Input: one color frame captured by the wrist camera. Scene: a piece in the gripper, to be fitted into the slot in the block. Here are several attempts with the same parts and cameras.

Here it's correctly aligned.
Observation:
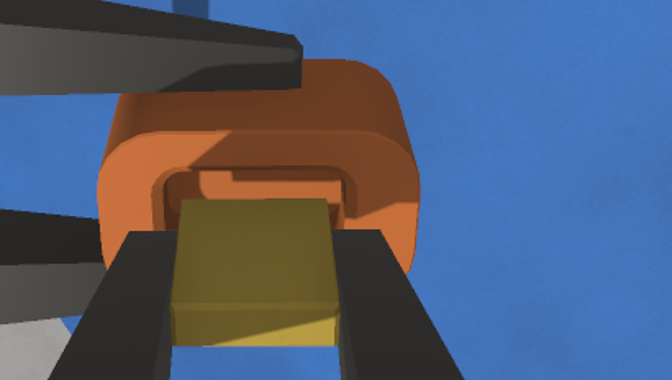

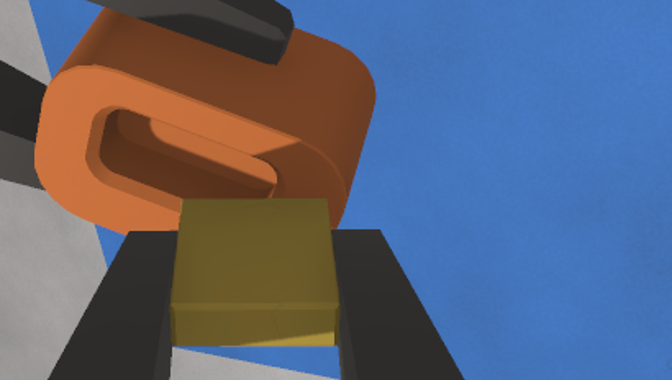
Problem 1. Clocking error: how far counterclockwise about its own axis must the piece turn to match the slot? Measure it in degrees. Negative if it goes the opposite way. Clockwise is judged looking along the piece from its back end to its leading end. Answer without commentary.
-17

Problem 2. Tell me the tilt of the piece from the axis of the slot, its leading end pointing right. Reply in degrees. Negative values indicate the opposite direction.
-10

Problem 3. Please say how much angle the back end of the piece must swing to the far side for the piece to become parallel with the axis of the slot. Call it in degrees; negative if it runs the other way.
14
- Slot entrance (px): [183, 173]

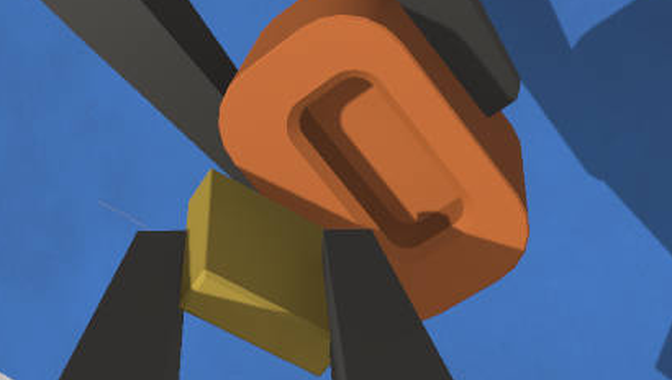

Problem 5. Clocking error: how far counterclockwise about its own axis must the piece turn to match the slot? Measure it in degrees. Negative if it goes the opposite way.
-19

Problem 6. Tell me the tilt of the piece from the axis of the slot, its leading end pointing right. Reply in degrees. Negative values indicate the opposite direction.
-11

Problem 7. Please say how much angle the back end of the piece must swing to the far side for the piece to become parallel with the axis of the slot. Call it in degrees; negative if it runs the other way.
-1
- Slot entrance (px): [381, 170]

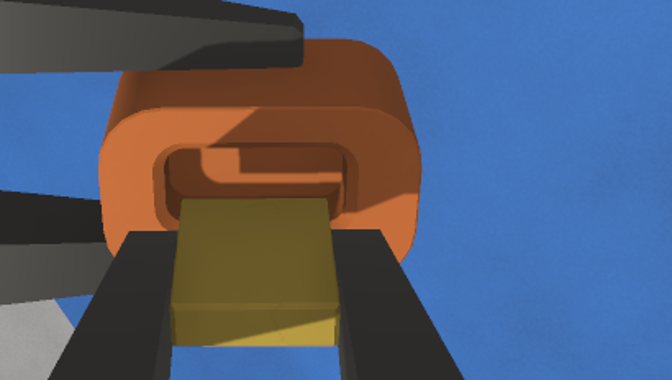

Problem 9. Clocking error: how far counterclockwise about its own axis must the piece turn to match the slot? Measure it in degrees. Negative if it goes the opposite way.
0

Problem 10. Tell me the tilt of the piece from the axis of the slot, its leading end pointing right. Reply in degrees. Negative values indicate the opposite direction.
0

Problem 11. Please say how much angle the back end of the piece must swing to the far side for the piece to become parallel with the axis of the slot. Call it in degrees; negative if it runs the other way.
0
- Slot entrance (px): [255, 191]

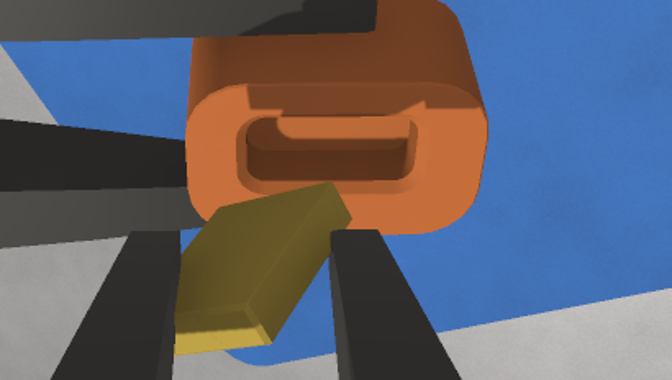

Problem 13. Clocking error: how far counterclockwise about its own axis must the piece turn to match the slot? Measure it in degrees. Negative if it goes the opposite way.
-31

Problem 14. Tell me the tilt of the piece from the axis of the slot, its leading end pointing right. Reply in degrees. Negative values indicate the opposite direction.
26

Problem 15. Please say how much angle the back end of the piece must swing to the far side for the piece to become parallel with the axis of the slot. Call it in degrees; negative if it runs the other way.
3
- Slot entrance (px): [331, 155]

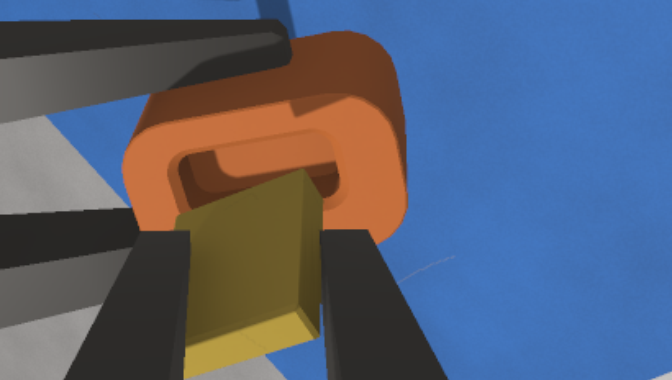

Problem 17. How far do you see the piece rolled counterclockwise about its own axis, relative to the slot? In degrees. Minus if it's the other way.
13

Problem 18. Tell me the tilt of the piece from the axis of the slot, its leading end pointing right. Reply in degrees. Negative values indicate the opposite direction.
-4

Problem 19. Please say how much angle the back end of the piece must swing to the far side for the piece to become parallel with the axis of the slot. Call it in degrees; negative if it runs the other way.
-9
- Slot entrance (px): [257, 180]

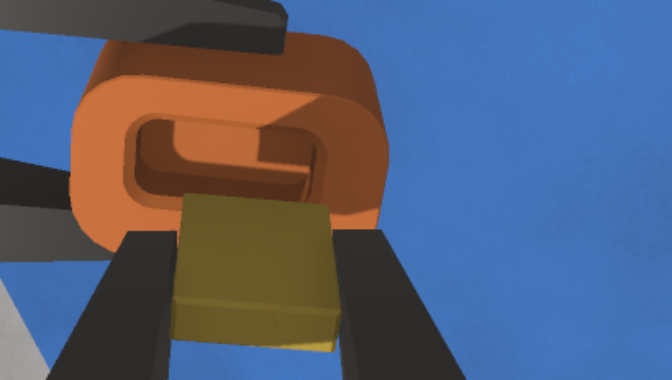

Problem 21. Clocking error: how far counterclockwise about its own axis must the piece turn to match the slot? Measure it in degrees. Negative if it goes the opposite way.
0

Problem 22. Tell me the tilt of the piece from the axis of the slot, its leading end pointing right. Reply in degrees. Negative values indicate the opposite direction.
-1

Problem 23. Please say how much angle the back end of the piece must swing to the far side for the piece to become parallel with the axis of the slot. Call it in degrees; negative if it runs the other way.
-2
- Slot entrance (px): [224, 169]

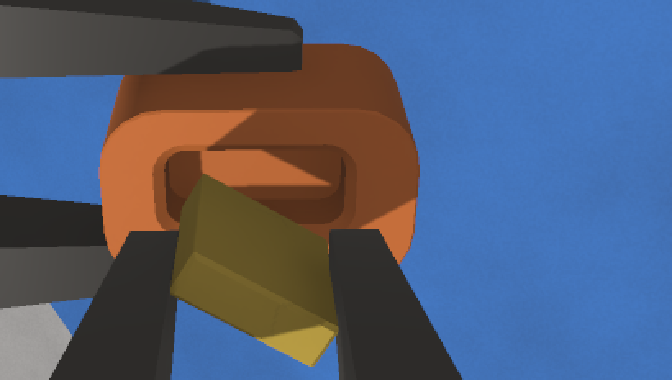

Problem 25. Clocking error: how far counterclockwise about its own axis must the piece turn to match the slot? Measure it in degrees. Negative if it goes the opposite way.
31

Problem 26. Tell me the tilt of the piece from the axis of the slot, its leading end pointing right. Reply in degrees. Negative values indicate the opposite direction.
0

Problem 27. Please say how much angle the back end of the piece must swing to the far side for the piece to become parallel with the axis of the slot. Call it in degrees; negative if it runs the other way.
6
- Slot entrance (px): [255, 192]
